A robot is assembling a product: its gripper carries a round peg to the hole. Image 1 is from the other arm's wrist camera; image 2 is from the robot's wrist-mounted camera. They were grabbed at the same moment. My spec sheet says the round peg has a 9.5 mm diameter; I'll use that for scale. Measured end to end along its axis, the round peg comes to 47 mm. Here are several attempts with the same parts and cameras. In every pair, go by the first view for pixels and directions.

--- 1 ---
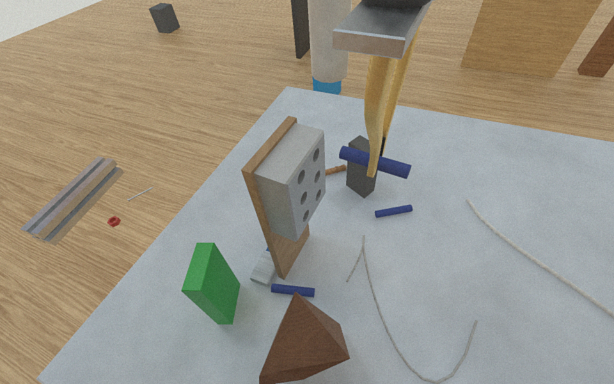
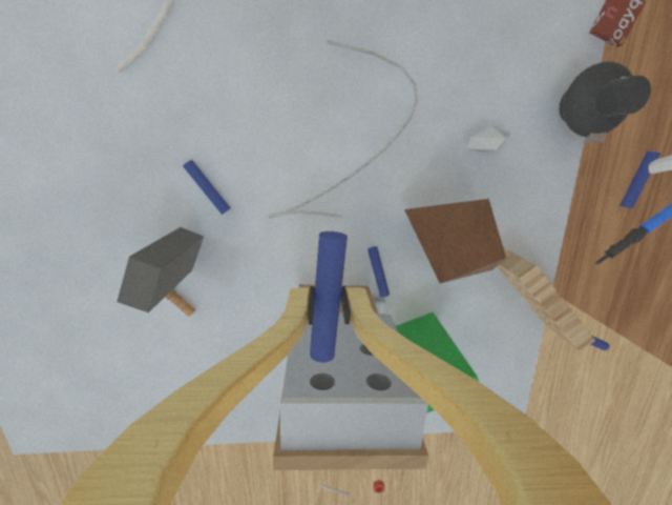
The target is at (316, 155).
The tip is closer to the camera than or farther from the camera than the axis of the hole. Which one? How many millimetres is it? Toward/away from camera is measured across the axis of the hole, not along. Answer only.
Closer, 6 mm

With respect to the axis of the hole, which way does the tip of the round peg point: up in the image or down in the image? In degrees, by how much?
Up, 1 degree

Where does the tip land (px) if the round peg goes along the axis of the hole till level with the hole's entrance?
(316, 144)

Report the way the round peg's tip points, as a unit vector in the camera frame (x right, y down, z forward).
[-0.86, -0.32, 0.39]

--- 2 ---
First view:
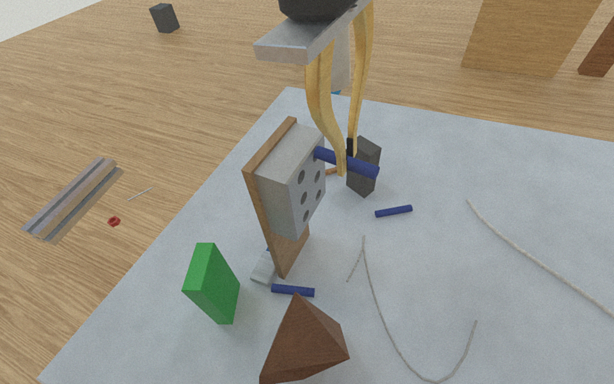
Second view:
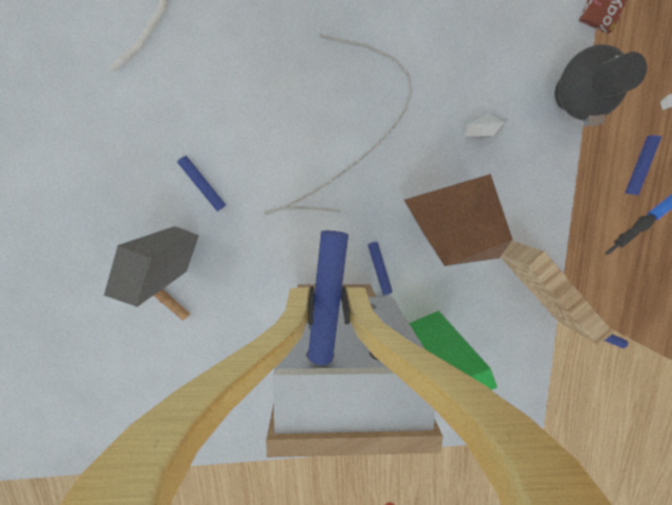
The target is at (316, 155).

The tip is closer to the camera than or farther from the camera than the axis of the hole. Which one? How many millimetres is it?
Closer, 3 mm

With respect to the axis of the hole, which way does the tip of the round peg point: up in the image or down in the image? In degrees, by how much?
Up, 3 degrees

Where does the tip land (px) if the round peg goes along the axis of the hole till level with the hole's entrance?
(315, 151)

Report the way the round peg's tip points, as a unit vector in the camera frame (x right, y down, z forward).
[-0.84, -0.36, 0.41]

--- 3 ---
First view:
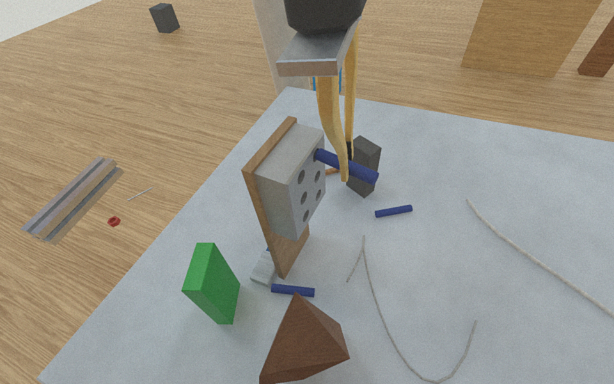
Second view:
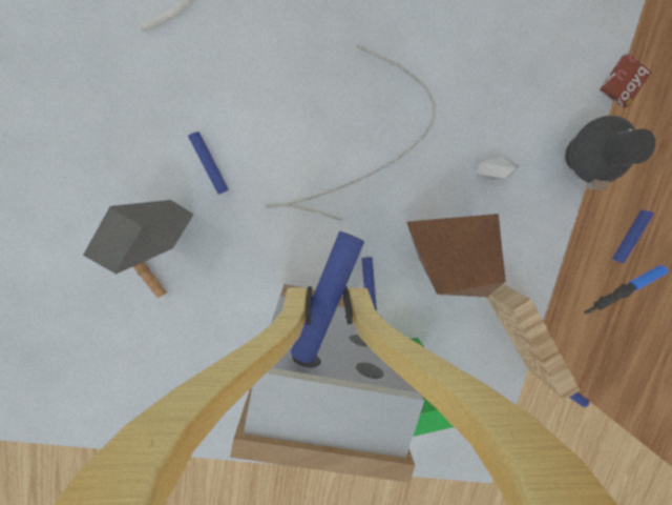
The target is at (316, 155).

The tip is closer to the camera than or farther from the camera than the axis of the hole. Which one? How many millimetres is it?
Farther, 1 mm

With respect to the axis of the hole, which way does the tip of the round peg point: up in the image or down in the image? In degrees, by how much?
Up, 7 degrees

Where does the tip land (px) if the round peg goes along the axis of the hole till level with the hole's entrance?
(317, 153)

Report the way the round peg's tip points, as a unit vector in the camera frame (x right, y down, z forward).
[-0.80, -0.41, 0.43]

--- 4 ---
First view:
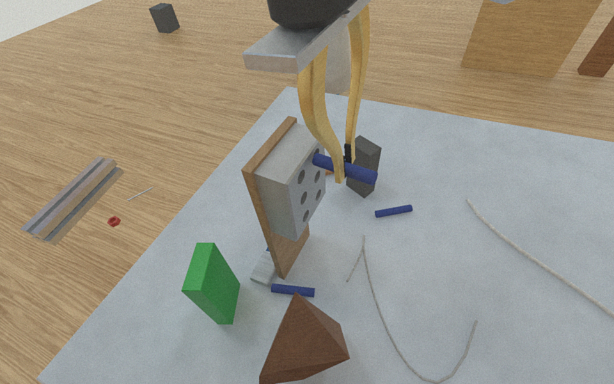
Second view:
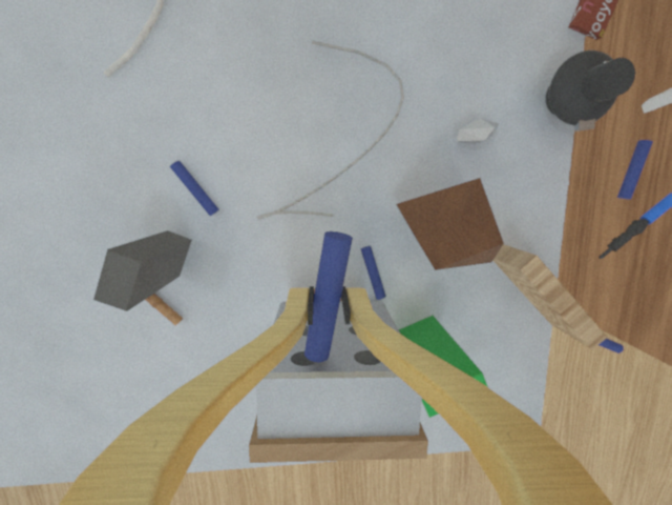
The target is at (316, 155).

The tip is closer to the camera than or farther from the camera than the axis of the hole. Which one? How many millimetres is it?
Closer, 3 mm

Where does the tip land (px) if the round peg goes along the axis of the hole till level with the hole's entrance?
(313, 158)

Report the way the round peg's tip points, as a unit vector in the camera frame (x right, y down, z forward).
[-0.79, -0.32, 0.52]
